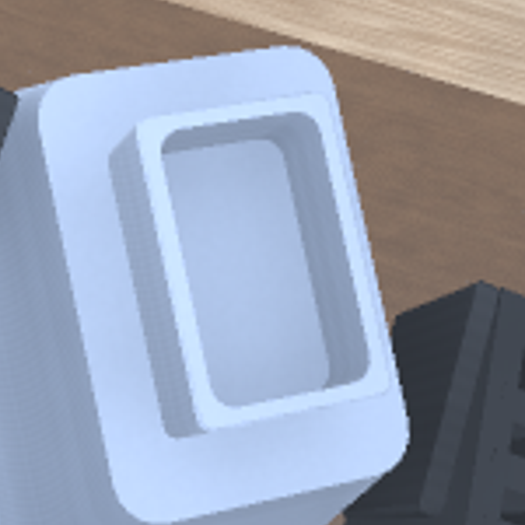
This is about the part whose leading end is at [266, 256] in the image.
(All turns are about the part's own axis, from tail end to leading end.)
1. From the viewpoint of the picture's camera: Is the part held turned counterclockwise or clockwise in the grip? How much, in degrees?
counterclockwise, 31°

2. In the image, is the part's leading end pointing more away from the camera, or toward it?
toward

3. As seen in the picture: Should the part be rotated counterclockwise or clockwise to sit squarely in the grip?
clockwise
